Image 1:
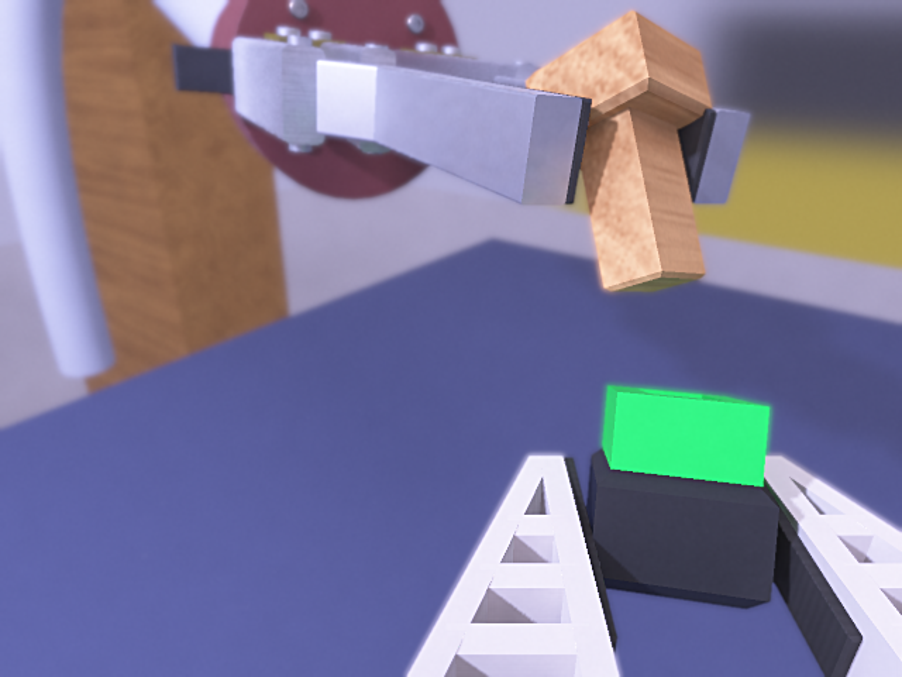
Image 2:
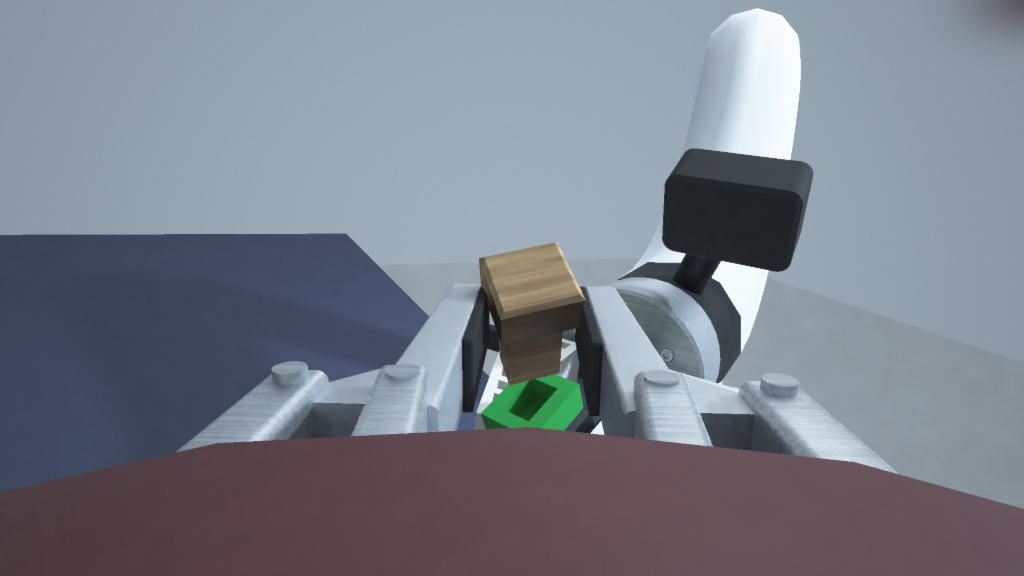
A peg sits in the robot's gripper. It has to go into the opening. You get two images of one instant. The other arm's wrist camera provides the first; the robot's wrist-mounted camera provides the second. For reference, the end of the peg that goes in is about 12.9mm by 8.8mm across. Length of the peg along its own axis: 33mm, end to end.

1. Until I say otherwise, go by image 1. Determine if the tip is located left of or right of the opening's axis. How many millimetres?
left, 4 mm
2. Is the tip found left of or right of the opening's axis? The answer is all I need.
left
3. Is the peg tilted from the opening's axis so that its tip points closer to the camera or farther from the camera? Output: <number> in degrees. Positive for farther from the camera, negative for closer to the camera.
-1
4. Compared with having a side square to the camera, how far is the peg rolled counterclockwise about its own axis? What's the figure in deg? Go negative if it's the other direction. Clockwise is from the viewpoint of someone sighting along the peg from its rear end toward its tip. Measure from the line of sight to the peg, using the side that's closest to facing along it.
-27
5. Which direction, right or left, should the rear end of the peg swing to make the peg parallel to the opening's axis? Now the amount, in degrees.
right, 16°
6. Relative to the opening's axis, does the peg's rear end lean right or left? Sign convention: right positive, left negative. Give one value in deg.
-16
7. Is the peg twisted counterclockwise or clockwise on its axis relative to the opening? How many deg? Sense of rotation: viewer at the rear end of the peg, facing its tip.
clockwise, 36°
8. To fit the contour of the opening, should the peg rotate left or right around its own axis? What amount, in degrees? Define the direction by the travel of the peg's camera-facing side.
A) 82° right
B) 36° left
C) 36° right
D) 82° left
C
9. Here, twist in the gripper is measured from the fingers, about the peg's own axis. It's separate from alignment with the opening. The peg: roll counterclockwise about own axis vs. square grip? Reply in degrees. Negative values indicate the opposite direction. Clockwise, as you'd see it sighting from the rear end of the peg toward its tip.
+18
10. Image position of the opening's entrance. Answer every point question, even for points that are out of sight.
(677, 394)
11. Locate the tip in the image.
(656, 285)
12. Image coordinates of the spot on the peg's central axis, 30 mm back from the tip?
(615, 81)
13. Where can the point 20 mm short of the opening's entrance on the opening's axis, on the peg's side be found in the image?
(690, 247)
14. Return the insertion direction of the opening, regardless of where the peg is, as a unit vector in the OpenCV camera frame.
[-0.09, 1.00, 0.00]
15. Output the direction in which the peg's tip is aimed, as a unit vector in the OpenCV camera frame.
[0.17, 0.98, -0.09]
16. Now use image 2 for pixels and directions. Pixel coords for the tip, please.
(529, 366)
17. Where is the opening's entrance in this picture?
(530, 398)
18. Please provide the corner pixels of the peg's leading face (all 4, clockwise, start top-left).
(502, 360), (546, 349), (556, 373), (511, 384)
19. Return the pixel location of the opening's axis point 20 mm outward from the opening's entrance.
(516, 343)
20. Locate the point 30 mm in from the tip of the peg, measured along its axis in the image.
(530, 285)
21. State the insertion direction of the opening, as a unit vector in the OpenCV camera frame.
[0.19, 0.79, 0.58]
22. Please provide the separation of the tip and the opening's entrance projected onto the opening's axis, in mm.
15 mm
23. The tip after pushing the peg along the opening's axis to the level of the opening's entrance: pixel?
(538, 406)
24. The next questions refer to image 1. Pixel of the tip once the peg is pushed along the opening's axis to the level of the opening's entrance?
(647, 390)
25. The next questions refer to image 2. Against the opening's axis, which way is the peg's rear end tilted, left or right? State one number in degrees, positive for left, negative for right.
-8
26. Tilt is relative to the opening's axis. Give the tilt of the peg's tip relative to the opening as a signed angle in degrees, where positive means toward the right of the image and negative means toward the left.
-8°
